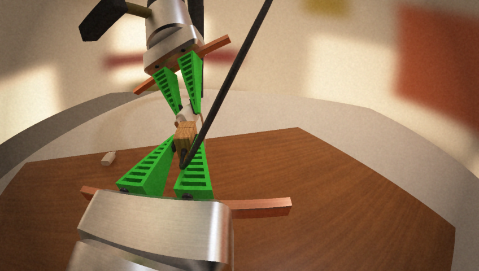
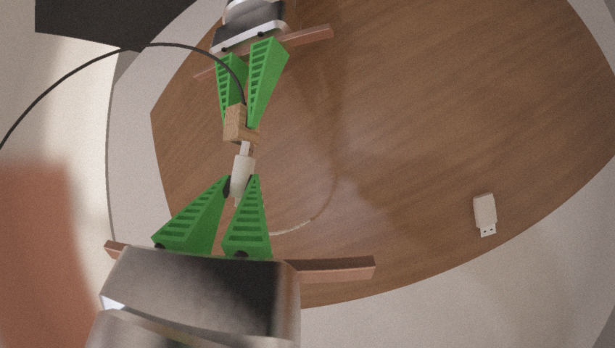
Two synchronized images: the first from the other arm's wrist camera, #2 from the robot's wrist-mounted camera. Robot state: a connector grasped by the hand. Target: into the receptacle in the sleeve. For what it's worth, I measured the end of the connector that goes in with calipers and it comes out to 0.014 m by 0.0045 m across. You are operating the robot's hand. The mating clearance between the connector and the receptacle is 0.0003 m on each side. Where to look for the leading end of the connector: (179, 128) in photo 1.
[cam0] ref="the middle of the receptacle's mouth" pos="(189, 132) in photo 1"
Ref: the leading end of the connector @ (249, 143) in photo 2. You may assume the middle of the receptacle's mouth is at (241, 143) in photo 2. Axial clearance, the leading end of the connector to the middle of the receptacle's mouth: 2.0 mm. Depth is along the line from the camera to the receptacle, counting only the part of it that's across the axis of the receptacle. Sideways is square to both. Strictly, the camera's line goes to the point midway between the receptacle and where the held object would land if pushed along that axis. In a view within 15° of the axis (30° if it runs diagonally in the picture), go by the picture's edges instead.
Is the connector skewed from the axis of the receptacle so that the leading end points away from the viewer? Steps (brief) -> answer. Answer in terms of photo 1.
Leading end at (179, 128)
30 mm back along its center line: (192, 112)
If it were straight, that would be at (186, 112)
The difference has a component of 2.6 px toward the viewer
At about 0.89 px/mm, that's 2.6 / 0.89 = 2.9 mm
Its tail end leans asin(2.9 / 30) = 6° that way, so its leading end points away from the viewer
Answer: Yes
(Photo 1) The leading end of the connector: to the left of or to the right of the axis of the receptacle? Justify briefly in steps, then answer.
Leading end at (179, 128), receptacle at (189, 132)
Gap along the axis ≈ 2.0 mm
Pushed straight in, it lands at (178, 129)
Its miss has a component of 11.6 px to the left
Scale that way ≈ 1.19 px/mm
Offset = 11.6 / 1.19 = 9.7 mm
Answer: Left
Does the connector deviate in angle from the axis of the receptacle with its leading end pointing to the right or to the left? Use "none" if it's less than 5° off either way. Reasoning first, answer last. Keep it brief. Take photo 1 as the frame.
Leading end at (179, 128)
30 mm back along its center line: (192, 112)
If it were straight, that would be at (186, 112)
The difference has a component of 5.3 px to the right
At about 1.0 px/mm, that's 5.3 / 1.0 = 5.3 mm
Its tail end leans asin(5.3 / 30) = 10° that way, so its leading end points to the left
Answer: Left
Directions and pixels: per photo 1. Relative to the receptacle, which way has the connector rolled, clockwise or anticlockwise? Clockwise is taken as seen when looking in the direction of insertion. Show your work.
Across its leading end, its midline runs from (174, 121) to (183, 135)
Matched to the receptacle, that would run from (177, 121) to (180, 135)
So it's rolled about 23° clockwise
Answer: Clockwise
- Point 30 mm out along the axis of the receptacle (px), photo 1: (195, 115)
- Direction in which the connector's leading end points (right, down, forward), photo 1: [-0.14, 0.56, -0.82]
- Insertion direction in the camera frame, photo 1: [0.07, 0.56, -0.83]
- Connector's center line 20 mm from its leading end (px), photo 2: (242, 175)
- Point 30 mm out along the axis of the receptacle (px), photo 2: (239, 190)
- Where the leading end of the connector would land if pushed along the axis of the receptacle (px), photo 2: (249, 140)
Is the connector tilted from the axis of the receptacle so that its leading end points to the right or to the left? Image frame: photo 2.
Right
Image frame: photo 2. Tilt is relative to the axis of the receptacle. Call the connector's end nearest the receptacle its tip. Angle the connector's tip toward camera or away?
away
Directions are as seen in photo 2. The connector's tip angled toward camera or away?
toward
